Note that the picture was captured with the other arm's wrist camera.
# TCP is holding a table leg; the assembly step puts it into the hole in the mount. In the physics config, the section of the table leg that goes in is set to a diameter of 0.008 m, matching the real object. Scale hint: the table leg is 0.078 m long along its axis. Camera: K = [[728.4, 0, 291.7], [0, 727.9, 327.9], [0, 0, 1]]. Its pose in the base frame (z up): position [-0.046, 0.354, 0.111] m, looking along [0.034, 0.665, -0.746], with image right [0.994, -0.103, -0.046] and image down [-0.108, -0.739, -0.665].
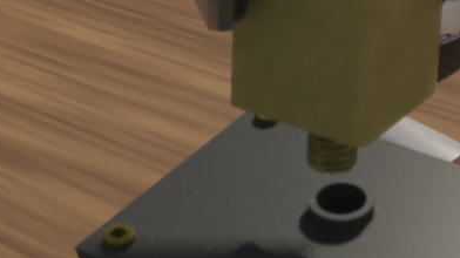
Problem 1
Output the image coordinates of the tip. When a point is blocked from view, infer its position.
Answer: (331, 162)
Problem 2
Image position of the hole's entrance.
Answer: (341, 198)
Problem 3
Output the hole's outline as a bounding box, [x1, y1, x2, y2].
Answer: [315, 182, 366, 214]
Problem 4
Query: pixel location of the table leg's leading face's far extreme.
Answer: (331, 150)
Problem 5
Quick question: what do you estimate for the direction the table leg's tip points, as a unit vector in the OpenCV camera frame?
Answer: [-0.01, 0.74, 0.68]
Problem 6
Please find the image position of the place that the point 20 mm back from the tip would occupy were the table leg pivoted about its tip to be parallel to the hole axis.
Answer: (330, 41)
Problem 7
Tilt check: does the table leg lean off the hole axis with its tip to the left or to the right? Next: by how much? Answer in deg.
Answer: Left, 3°
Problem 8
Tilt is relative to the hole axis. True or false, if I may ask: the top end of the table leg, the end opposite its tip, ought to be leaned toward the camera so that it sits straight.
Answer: True
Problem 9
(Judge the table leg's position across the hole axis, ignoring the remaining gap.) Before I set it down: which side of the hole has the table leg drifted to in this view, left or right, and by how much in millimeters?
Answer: Left, 2 millimeters
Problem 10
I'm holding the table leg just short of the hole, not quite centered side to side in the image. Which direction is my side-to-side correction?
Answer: Rightward.
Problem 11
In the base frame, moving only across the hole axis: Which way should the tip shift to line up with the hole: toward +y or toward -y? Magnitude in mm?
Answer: +y, 3 mm
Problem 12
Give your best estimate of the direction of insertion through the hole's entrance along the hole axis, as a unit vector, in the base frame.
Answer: [0.00, 0.00, -1.00]
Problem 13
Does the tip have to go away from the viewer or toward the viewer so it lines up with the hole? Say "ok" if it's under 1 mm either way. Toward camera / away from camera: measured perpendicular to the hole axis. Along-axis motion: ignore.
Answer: Away
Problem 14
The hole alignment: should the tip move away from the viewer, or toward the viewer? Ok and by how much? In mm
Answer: Away, 3 mm
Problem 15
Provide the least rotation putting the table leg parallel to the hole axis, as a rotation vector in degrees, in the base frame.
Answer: [5, -4, 0]
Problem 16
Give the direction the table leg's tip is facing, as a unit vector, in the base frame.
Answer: [-0.07, -0.09, -0.99]
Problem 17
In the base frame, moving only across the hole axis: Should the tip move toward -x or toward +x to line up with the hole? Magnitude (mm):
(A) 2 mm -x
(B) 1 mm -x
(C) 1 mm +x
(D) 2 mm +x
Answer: D
